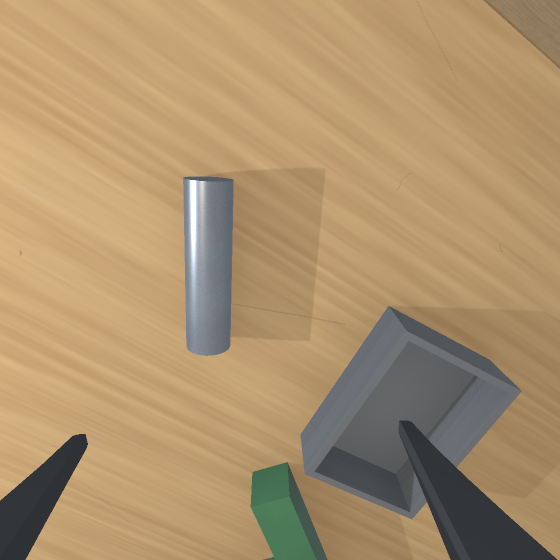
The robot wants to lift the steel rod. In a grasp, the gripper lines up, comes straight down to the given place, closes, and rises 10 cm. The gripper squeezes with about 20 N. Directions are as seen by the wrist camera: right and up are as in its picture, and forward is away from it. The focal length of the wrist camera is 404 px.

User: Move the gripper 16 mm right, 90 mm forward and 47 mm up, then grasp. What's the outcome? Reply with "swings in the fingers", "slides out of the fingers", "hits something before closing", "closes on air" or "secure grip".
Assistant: hits something before closing
